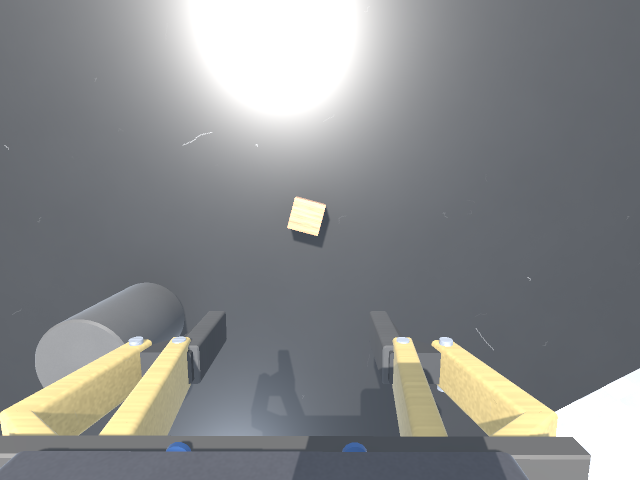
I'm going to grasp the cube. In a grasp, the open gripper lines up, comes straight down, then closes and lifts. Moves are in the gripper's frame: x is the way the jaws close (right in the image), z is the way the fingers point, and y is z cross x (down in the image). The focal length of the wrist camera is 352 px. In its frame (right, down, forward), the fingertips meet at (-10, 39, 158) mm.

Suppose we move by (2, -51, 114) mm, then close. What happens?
It's held firmly, and lifts cleanly.
